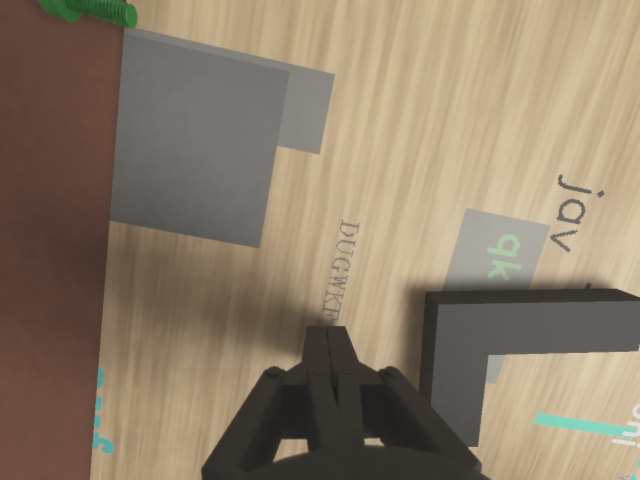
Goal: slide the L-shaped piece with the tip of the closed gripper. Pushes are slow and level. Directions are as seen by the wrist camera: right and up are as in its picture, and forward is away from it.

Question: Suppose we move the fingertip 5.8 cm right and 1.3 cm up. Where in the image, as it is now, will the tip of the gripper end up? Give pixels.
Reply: [449, 318]

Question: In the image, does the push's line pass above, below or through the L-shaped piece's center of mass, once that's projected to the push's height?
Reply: Above it

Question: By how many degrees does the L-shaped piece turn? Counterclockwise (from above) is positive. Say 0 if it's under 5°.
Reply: -6
